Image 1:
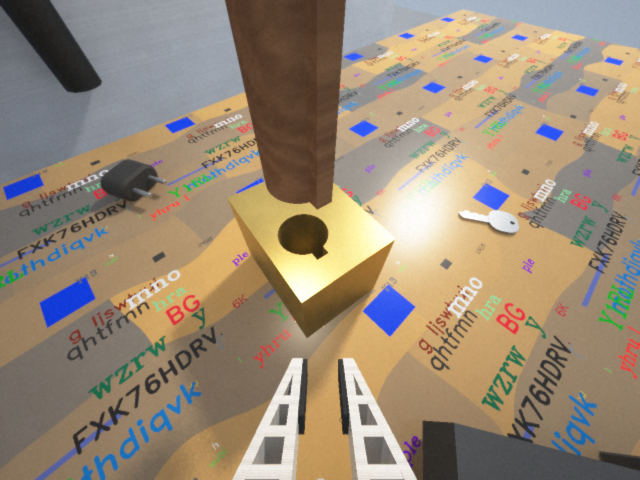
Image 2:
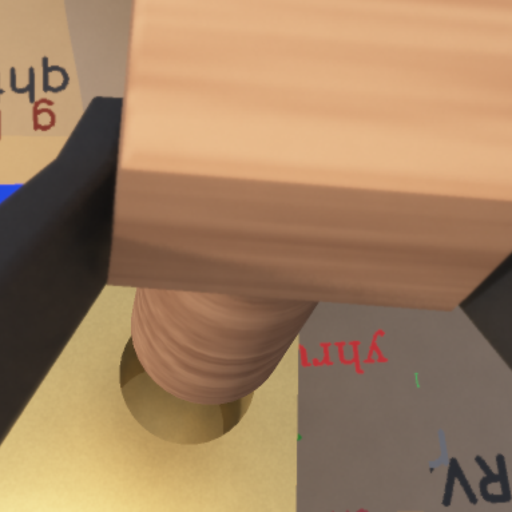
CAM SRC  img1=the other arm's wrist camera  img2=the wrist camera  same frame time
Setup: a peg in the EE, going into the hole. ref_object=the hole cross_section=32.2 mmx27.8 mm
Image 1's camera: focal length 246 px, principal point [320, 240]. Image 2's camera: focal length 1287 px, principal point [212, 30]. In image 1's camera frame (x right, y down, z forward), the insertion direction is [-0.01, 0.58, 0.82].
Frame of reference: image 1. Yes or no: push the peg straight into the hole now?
Yes. It's lined up and straight, so push it straight in.
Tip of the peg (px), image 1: [298, 180]
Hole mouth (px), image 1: [303, 233]
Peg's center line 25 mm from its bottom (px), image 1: [294, 122]
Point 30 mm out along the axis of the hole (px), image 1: [299, 193]
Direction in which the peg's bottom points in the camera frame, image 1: [-0.01, 0.58, 0.81]
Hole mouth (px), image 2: [188, 373]
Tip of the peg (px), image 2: [208, 324]
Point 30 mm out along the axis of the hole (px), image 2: [203, 336]
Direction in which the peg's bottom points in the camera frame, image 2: [-0.11, 0.46, 0.88]
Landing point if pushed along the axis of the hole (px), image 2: [188, 373]
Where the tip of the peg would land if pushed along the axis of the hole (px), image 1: [303, 233]
